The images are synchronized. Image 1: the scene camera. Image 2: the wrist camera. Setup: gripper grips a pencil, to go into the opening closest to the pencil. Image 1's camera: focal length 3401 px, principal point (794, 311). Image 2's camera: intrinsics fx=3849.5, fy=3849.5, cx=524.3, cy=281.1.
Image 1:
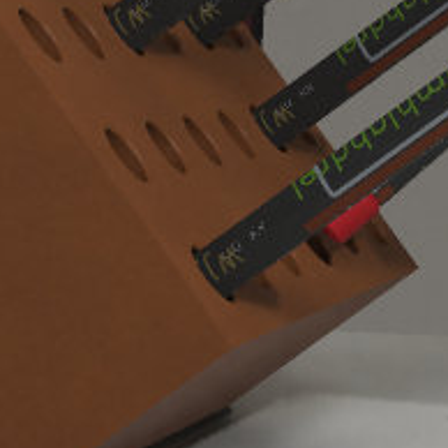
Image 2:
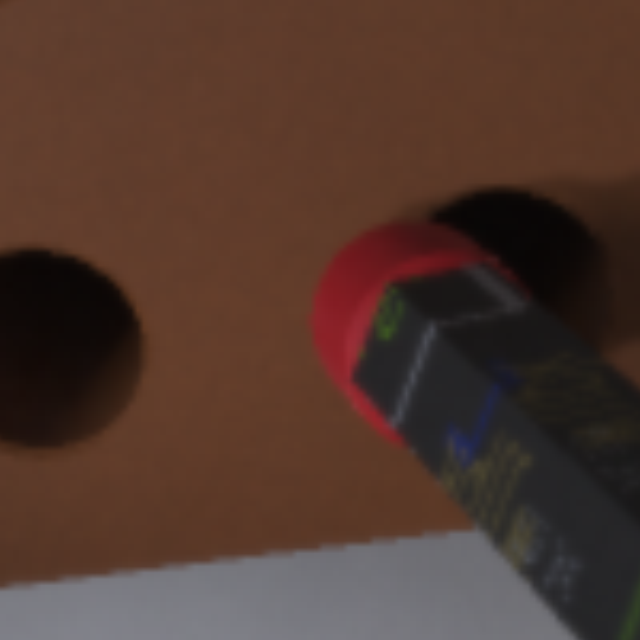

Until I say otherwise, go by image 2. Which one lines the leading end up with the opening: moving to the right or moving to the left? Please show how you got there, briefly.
Leading end at (404, 313), opening at (503, 293)
Gap along the axis ≈ 3.7 mm
Pushed straight in, it lands at (406, 289)
Its miss has a component of 96.7 px to the left
Scale that way ≈ 19.3 px/mm
Offset = 96.7 / 19.3 = 5.0 mm
So: Right

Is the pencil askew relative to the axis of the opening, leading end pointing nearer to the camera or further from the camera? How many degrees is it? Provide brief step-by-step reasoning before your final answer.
Leading end at (404, 313)
30 mm back along its center line: (542, 447)
If it were straight, that would be at (384, 542)
The difference has a component of 93.4 px nearer to the camera
At about 21.33 px/mm, that's 93.4 / 21.33 = 4.4 mm
Its rear end leans asin(4.4 / 30) = 8° that way, so its leading end points further from the camera
So: 8 degrees further

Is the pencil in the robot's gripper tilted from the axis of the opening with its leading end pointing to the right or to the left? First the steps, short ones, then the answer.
Leading end at (404, 313)
30 mm back along its center line: (542, 447)
If it were straight, that would be at (384, 542)
The difference has a component of 152.3 px to the right
At about 22.99 px/mm, that's 152.3 / 22.99 = 6.6 mm
Its rear end leans asin(6.6 / 30) = 13° that way, so its leading end points to the left
So: Left

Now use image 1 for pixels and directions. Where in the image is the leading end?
(320, 227)

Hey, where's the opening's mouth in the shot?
(313, 240)

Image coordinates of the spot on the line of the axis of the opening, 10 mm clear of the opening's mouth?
(355, 209)

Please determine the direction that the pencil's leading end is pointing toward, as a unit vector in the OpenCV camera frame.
[-0.74, 0.66, -0.12]

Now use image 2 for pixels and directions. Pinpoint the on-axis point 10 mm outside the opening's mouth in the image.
(502, 360)

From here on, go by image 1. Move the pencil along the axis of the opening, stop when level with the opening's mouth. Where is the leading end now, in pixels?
(304, 238)

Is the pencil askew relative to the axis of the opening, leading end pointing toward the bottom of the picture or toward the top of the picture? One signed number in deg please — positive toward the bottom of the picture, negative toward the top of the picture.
+5

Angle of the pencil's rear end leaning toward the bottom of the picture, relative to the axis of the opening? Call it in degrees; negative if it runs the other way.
-5
